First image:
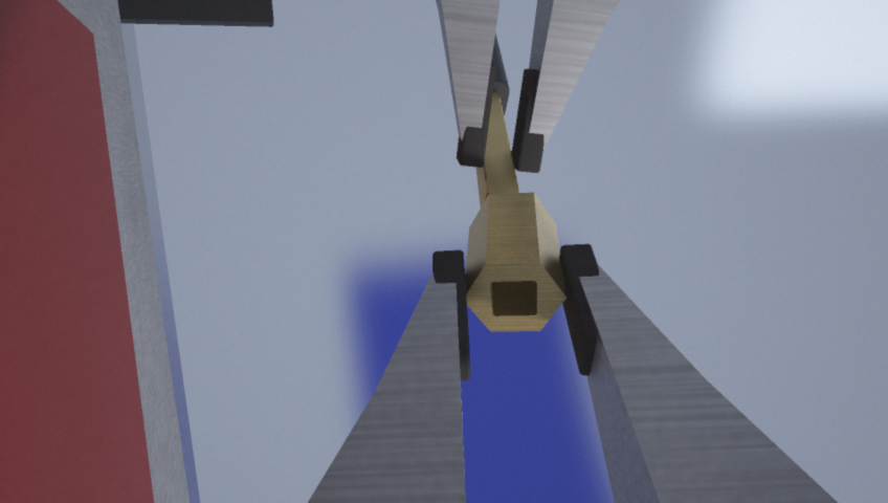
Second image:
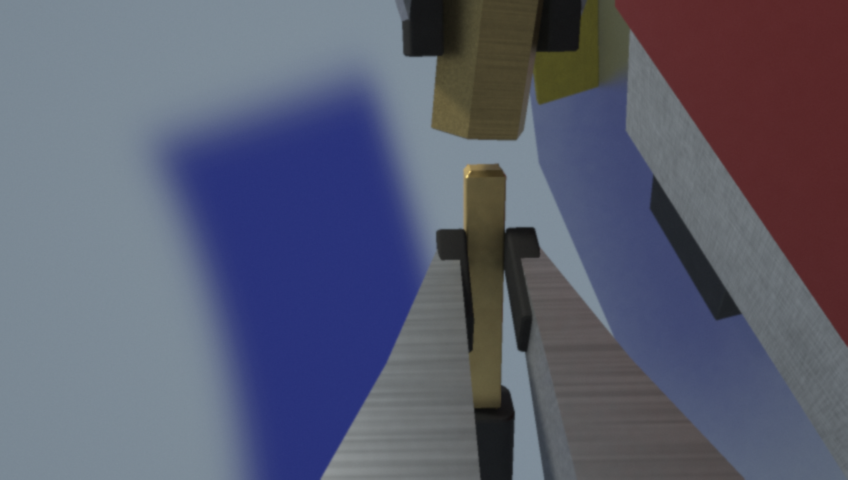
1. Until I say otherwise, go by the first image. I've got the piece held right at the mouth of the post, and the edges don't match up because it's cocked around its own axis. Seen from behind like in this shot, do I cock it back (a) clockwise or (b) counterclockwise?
a
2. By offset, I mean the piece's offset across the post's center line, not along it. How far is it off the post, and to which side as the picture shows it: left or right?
2.3 mm to the right
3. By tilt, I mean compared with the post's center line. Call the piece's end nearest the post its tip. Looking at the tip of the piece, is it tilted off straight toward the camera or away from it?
Away
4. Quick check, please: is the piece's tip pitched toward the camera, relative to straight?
No
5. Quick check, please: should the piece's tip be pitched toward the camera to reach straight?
Yes
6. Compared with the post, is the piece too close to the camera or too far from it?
Too close
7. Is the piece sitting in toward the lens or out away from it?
in
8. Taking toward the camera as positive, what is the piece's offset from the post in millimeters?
1.5 mm
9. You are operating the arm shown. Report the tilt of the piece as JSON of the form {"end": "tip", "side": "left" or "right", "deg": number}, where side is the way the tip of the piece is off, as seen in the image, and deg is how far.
{"end": "tip", "side": "right", "deg": 5}
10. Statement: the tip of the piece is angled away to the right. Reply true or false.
true
